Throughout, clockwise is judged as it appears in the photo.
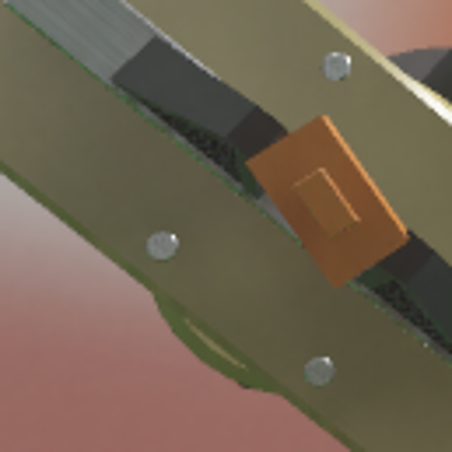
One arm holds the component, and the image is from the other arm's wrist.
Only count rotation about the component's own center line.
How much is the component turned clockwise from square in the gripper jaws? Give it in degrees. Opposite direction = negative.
15
